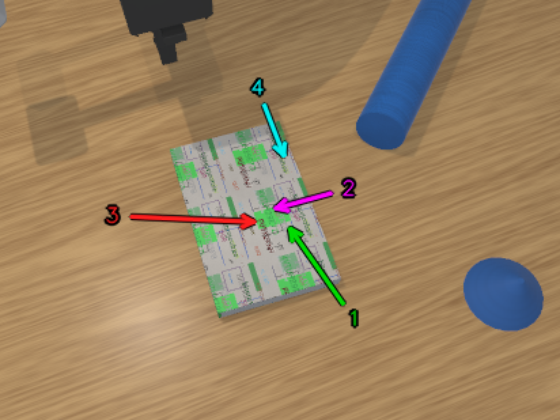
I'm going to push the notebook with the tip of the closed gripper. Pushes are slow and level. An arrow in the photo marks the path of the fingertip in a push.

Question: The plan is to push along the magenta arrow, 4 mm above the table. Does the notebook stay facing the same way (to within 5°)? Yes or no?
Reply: Yes

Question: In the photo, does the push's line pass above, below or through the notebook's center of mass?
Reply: Through it

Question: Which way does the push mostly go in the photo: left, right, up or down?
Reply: left

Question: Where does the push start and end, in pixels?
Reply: From (330, 193) to (276, 208)
